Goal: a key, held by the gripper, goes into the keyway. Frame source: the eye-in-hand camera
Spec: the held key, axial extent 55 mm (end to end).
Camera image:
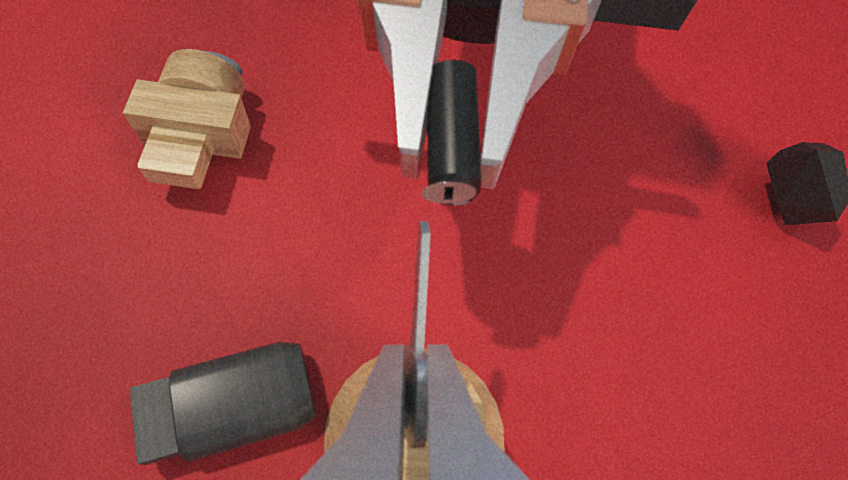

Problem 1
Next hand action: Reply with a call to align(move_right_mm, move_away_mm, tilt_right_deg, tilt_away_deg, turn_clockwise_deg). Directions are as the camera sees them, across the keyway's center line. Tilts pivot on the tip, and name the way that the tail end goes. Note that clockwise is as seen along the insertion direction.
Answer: align(6.6, 4.3, 4, -19, -12)
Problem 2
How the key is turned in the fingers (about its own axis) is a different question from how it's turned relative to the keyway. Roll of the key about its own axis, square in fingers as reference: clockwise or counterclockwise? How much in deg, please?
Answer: 11 degrees clockwise
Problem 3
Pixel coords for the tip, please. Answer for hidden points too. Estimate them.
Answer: (423, 221)
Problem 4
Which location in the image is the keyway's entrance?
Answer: (448, 193)
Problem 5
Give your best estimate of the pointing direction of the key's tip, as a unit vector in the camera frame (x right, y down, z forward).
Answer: [0.06, -1.00, -0.01]
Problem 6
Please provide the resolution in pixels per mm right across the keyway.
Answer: 3.8
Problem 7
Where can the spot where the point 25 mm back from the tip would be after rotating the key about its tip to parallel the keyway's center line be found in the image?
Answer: (424, 320)
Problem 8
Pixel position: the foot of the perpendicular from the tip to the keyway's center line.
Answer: (449, 226)
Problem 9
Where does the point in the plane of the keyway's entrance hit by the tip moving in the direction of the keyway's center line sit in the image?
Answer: (423, 186)
